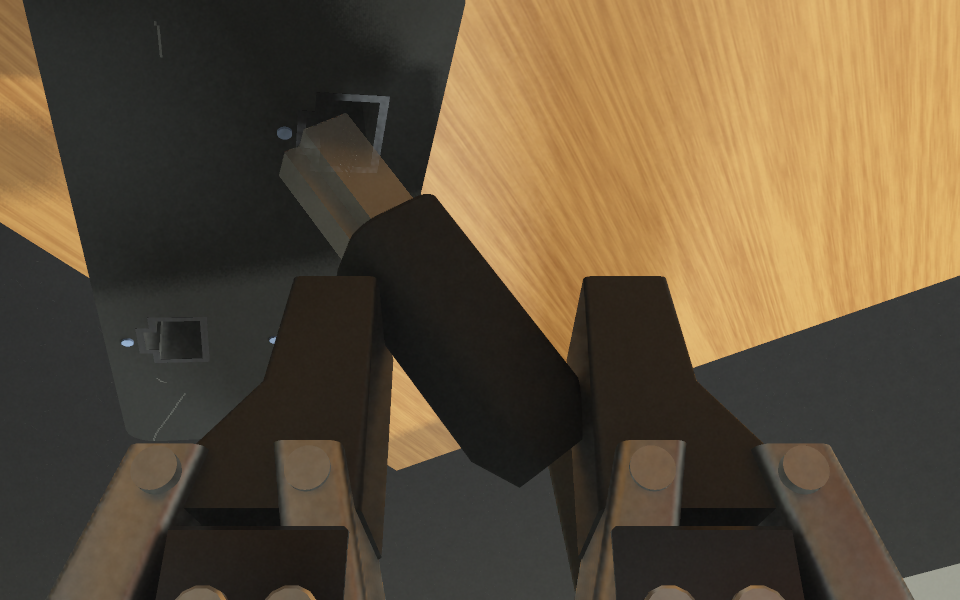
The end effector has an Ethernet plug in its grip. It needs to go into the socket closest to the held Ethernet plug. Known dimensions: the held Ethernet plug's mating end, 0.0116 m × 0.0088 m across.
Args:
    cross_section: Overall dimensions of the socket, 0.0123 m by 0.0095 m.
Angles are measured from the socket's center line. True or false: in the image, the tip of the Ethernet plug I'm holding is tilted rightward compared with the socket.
False

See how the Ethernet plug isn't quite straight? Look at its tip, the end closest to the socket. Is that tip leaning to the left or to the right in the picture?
Left

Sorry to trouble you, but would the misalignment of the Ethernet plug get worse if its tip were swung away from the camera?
No

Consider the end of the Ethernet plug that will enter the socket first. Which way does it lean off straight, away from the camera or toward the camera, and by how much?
Toward the camera, 16°

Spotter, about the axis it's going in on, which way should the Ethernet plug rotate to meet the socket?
Counterclockwise

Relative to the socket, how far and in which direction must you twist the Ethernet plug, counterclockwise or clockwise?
Twist it 4° counterclockwise.

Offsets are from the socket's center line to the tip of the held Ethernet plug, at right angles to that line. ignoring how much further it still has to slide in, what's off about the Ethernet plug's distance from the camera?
it's too close

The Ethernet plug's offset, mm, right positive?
-4.4 mm

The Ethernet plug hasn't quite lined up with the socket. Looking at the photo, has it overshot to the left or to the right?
It has overshot to the left.
